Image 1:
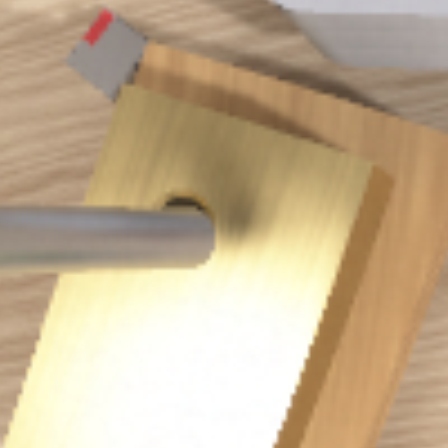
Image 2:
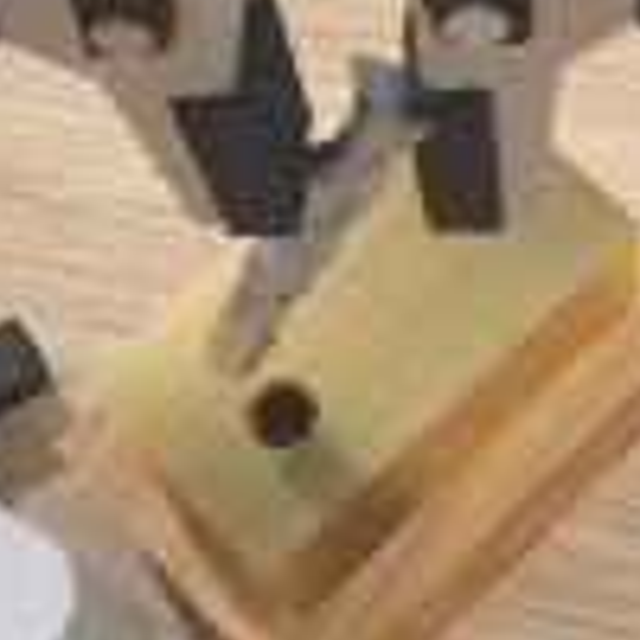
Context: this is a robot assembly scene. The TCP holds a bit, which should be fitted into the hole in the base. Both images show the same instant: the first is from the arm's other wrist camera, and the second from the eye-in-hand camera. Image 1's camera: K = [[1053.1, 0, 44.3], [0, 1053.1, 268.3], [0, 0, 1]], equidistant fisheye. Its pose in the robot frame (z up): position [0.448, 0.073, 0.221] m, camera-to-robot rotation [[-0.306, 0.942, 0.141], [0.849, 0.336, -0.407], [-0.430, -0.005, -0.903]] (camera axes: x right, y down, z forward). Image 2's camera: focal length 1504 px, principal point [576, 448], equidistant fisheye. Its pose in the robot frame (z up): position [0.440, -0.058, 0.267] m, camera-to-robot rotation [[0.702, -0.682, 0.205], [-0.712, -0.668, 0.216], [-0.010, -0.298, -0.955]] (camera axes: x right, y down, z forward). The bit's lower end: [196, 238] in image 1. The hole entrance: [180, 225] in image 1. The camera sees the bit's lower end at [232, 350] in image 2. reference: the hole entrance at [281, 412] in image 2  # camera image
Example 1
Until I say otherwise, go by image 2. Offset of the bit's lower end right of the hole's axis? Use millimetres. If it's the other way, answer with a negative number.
-4.8

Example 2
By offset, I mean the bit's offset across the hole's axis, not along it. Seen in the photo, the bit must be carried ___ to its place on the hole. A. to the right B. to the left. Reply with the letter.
A

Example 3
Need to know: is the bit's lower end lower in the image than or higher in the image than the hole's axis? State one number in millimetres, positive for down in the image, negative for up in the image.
-5.0

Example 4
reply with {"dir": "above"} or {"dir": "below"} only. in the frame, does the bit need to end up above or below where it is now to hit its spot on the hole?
{"dir": "below"}

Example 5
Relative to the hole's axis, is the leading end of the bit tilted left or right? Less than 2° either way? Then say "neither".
Left

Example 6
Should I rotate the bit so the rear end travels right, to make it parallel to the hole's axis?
No

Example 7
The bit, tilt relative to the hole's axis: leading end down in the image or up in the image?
Up

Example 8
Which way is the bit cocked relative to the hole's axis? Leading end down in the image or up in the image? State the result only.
Up
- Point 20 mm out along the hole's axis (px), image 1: [135, 219]
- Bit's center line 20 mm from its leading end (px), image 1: [98, 239]
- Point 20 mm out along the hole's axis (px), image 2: [252, 364]
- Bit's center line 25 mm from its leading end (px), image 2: [258, 307]
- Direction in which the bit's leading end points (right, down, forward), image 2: [-0.34, 0.15, 0.93]
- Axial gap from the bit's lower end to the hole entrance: 12.4 mm
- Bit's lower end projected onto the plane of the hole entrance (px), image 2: [251, 380]
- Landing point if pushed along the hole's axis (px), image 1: [219, 241]

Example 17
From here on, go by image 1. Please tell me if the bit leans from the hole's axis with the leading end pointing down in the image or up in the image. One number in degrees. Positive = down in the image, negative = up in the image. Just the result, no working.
-4

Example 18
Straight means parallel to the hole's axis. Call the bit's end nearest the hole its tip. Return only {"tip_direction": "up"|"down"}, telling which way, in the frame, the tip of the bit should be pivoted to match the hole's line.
{"tip_direction": "down"}
